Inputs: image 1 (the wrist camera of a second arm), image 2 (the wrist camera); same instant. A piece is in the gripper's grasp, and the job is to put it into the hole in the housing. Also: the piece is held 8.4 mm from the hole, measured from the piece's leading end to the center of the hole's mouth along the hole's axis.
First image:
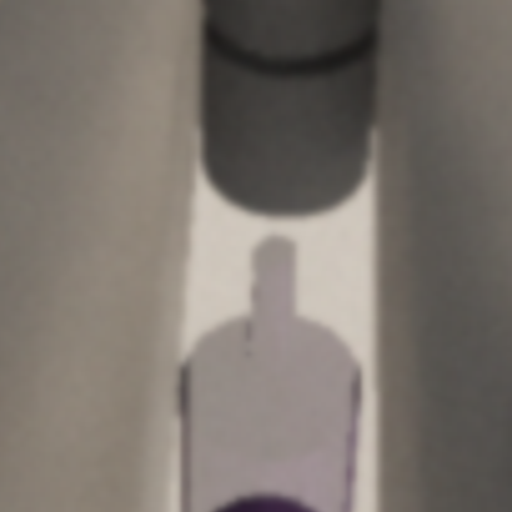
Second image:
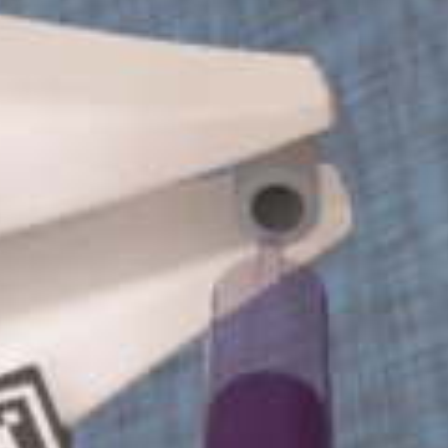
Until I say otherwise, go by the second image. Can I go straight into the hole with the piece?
Yes. It's lined up and straight, so guide it straight in.
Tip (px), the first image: (275, 250)
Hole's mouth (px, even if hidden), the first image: (285, 157)
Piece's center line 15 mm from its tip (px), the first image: (270, 387)
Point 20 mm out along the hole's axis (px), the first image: (278, 349)
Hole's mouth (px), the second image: (277, 209)
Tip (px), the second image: (271, 244)
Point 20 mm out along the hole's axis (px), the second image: (276, 288)
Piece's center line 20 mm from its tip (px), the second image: (269, 330)
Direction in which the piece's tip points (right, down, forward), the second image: [-0.01, -0.67, 0.74]
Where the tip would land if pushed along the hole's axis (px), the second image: (271, 213)
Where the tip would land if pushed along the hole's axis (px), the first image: (278, 165)
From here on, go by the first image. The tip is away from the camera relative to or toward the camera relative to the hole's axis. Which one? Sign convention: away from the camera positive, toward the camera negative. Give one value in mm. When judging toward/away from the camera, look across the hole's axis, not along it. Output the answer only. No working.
-0.8
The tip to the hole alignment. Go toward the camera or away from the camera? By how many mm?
0.8 mm away
